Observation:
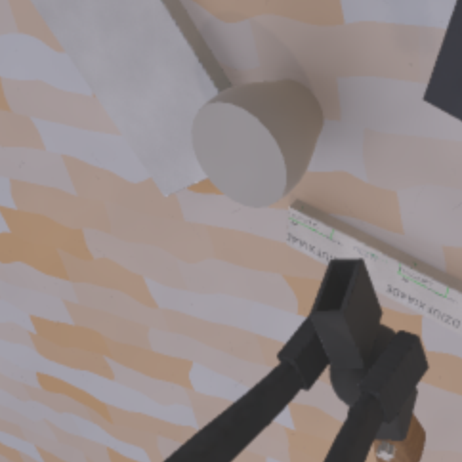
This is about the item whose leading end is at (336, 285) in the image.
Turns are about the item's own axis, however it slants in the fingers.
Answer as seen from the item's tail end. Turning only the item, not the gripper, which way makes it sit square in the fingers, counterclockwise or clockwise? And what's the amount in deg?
20° counterclockwise
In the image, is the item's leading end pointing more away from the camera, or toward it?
Toward
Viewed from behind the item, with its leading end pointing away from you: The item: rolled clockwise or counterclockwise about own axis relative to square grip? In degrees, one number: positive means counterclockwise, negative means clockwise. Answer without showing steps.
-20
